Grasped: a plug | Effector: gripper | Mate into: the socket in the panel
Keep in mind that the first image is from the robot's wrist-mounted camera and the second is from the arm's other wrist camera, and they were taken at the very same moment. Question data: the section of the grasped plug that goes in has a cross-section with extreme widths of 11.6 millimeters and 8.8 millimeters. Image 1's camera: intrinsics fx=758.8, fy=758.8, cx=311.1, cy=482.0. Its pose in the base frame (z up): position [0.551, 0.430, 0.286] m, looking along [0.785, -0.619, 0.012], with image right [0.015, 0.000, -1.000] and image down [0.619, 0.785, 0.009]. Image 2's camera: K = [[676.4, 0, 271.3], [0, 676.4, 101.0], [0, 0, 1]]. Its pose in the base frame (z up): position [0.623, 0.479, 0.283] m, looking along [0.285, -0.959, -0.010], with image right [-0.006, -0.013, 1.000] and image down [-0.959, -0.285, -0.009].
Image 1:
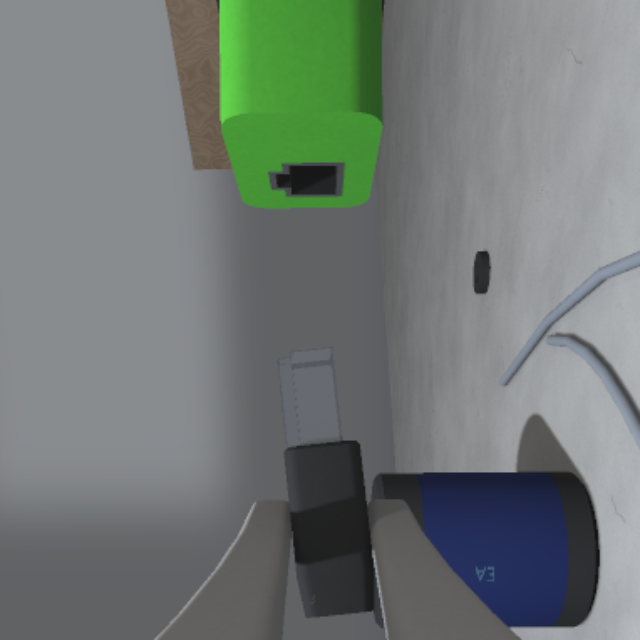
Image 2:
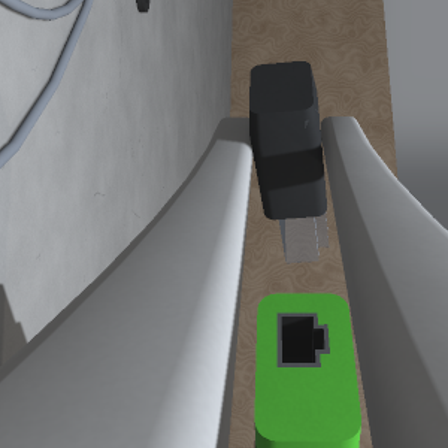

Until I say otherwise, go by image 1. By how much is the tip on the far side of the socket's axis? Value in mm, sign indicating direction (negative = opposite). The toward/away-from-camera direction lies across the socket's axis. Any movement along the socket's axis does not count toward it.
3.5

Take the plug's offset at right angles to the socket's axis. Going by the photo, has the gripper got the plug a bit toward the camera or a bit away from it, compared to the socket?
A bit away from the camera, 3.5 mm.

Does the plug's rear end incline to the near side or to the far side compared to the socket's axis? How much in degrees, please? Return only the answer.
7 degrees to the near side

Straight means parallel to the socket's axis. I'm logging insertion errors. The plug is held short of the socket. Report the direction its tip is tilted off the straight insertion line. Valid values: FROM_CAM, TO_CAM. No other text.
FROM_CAM

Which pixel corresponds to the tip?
[311, 358]

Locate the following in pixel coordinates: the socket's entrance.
[313, 180]

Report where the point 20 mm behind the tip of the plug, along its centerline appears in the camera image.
[325, 480]

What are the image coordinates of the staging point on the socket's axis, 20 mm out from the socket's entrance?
[314, 308]

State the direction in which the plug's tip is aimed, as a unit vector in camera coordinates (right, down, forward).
[-0.11, -0.99, 0.10]

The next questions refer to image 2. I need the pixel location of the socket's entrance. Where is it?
[298, 339]

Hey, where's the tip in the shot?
[301, 239]

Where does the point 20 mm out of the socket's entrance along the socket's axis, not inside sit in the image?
[298, 277]

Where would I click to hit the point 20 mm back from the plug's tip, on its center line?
[292, 172]

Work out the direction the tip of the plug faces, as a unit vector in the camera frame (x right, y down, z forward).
[0.11, 0.75, 0.65]

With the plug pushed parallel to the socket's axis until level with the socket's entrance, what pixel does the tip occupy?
[300, 326]

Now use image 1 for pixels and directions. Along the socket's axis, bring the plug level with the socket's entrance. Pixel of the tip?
[310, 188]

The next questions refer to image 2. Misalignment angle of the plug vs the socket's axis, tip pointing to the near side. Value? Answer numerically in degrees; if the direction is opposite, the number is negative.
-7

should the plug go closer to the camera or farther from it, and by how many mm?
closer to the camera, 3.5 mm

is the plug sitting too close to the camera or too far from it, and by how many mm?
too far from the camera, 3.5 mm
